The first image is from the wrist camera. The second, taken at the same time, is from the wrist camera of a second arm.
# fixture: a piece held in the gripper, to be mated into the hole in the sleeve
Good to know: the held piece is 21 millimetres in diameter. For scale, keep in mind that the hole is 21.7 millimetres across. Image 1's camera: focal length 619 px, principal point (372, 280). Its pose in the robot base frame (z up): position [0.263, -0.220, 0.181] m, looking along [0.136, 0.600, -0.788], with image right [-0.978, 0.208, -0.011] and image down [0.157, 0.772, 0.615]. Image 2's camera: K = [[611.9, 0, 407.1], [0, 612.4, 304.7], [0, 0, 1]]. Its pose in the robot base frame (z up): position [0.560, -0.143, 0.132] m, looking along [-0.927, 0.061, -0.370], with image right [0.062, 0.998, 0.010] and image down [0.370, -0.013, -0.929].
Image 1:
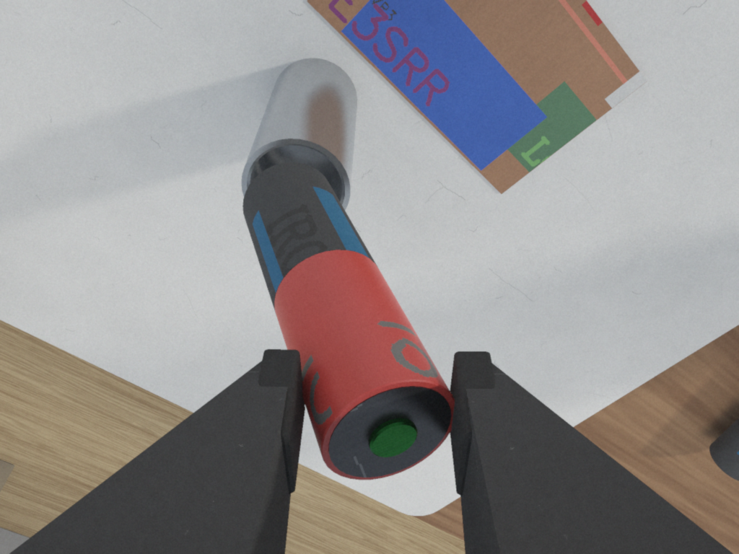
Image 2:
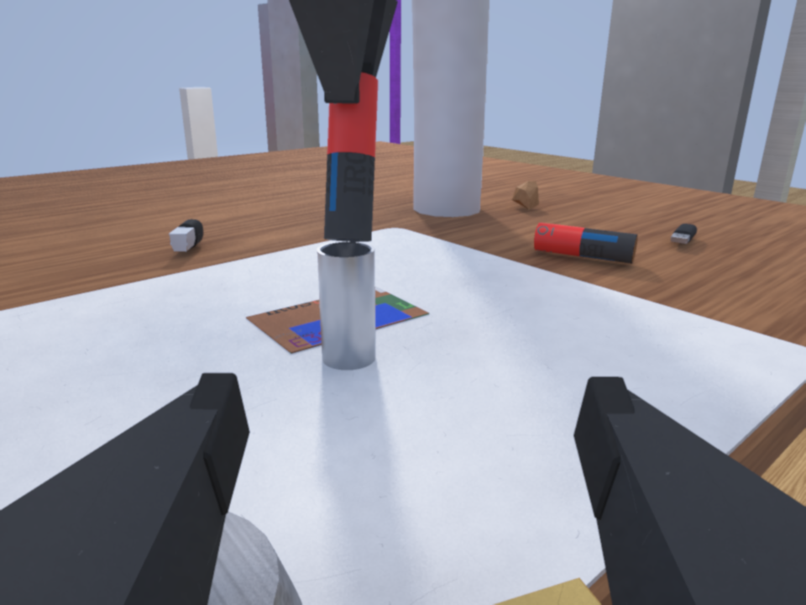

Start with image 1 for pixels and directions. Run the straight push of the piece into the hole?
No. Swing the piece's rear end 18° left and 6° to the far side, pivoting on its tip. Shift the piece 1.0 mm right and 1.7 mm to the near side. Then slide it straight in.
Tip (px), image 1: (288, 203)
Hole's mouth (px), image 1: (296, 189)
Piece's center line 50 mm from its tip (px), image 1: (351, 344)
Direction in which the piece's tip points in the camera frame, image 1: [-0.32, -0.57, 0.76]
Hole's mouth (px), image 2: (345, 248)
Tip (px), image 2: (347, 240)
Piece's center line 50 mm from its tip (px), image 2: (352, 125)
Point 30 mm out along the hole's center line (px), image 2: (343, 181)
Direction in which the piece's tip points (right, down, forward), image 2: [-0.04, 1.00, 0.05]
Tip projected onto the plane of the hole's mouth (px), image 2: (348, 249)
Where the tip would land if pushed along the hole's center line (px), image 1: (290, 194)

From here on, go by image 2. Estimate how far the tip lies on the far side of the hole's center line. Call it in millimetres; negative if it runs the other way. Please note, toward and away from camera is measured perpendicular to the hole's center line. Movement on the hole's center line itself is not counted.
-1.7

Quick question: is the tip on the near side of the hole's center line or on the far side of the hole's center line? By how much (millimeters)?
Near side, 1.7 mm

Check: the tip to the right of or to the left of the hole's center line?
Right
